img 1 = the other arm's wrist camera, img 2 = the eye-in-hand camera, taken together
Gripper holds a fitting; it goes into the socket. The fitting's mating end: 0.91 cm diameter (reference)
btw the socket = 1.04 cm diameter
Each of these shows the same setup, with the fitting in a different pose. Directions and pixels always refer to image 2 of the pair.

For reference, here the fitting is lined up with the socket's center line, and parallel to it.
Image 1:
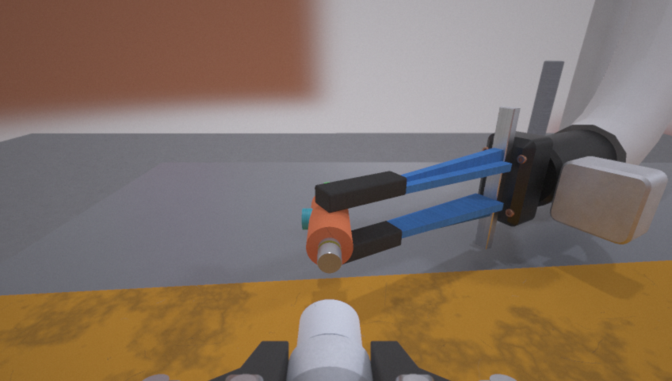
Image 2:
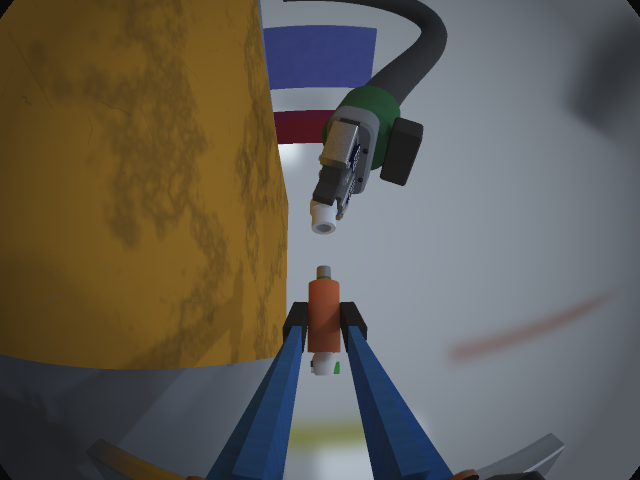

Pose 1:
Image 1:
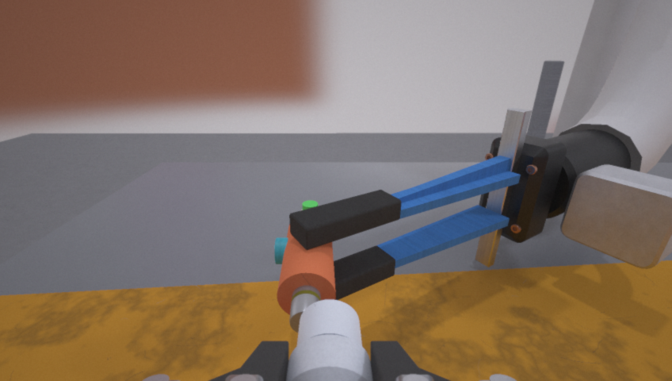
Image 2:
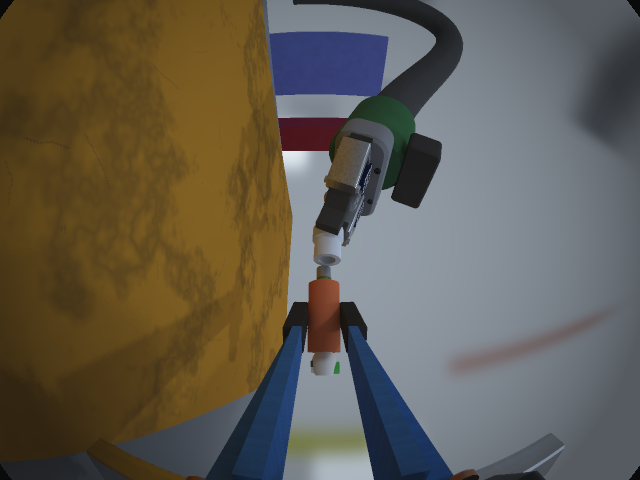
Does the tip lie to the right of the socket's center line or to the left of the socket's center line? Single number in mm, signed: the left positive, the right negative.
+1.8

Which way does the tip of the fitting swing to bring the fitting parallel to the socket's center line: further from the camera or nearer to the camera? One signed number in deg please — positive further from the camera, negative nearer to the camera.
+2
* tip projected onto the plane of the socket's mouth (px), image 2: x=324, y=265
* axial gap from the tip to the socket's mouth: 2.2 mm

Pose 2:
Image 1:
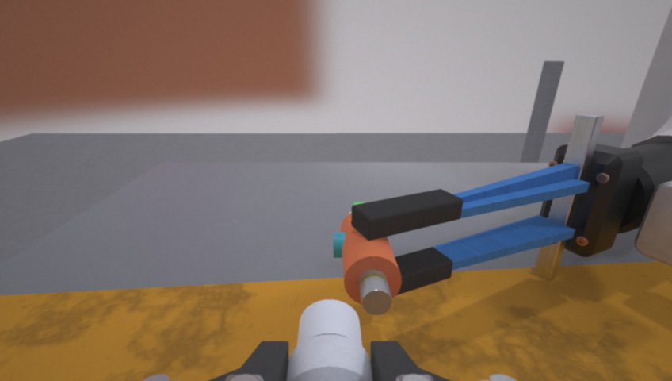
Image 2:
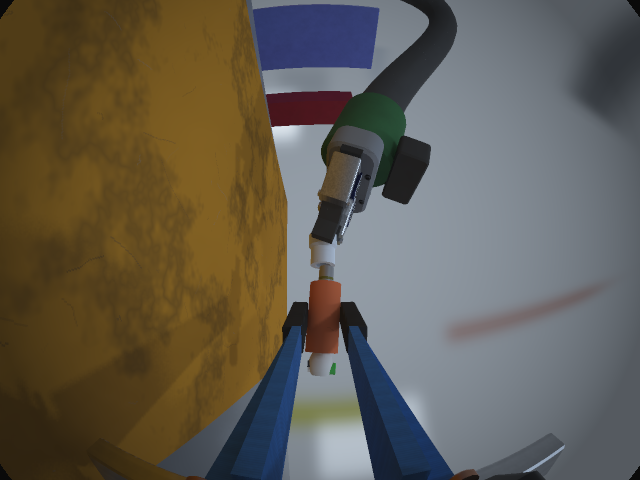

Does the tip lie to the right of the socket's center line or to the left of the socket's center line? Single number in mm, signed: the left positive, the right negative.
-2.6

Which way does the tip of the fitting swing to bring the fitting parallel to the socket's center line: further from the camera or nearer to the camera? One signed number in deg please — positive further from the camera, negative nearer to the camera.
-1
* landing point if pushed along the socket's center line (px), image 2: x=326, y=258
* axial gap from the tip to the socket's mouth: 5.7 mm

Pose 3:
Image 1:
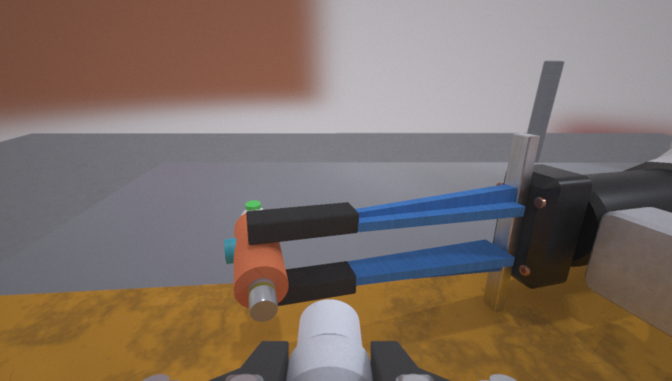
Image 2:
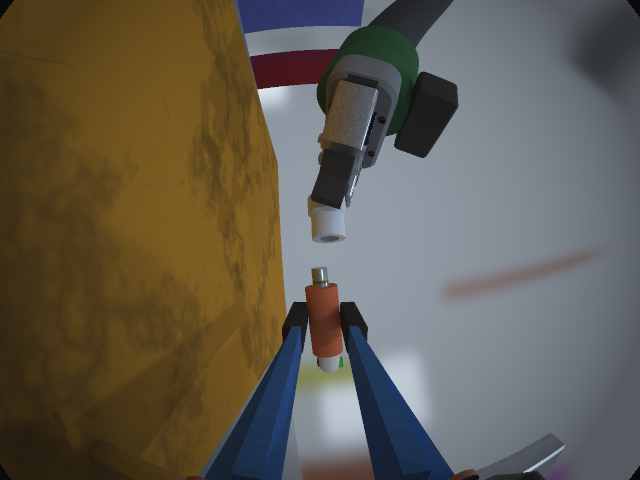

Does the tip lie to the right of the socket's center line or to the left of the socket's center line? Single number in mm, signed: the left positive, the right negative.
+6.0

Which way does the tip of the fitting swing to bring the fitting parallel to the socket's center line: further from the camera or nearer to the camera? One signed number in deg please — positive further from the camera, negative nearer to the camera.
+15
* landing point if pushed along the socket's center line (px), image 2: x=318, y=249
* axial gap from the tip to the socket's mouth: 11.0 mm
